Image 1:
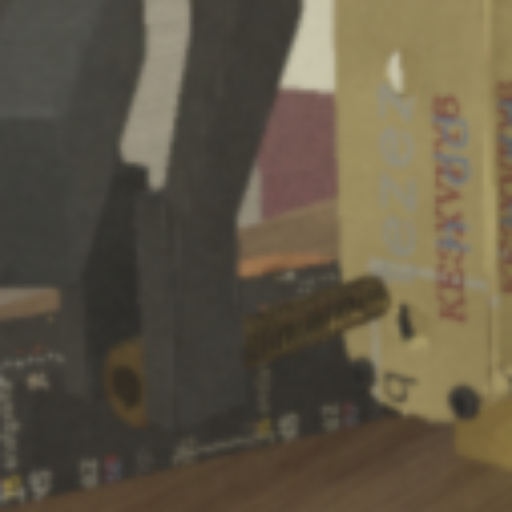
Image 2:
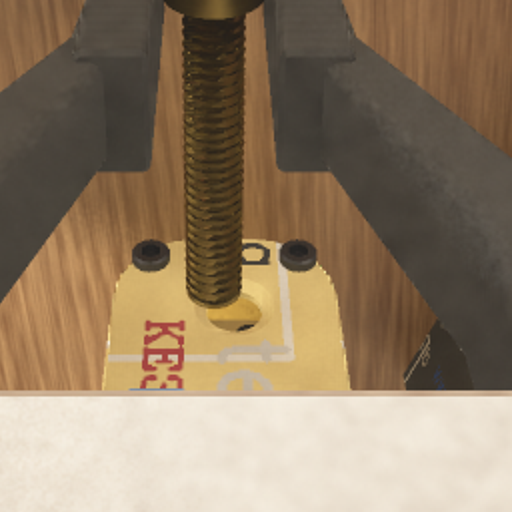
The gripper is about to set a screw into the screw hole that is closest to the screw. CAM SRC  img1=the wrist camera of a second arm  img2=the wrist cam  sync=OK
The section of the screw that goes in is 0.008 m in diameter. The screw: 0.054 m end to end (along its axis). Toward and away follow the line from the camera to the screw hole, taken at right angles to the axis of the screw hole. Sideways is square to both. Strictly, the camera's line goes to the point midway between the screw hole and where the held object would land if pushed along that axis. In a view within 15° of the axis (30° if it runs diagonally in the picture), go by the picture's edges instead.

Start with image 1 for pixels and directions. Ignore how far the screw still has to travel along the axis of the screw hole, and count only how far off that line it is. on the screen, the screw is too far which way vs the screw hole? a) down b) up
b
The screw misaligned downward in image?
No
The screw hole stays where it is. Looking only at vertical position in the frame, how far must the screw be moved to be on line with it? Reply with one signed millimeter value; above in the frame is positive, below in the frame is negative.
-7.1 mm
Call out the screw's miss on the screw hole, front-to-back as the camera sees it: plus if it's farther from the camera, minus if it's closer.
-6.8 mm
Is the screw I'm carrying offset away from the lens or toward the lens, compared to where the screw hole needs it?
It's offset toward the lens.
